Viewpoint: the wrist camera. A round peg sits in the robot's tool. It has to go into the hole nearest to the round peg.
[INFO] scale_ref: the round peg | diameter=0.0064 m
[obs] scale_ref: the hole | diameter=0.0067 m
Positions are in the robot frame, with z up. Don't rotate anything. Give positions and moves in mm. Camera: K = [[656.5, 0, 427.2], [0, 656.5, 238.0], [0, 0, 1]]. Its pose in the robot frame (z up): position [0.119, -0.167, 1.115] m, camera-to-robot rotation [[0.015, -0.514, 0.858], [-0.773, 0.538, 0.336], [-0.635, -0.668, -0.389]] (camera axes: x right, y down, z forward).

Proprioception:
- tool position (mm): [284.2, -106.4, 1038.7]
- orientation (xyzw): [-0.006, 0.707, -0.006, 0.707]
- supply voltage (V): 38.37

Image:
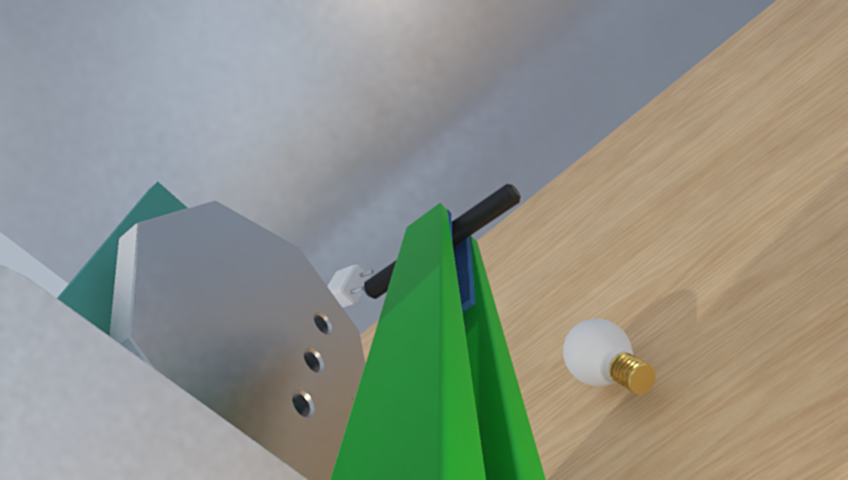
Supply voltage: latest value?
38.37 V
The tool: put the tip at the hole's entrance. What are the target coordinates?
[284.1, -87.4, 1038.7]
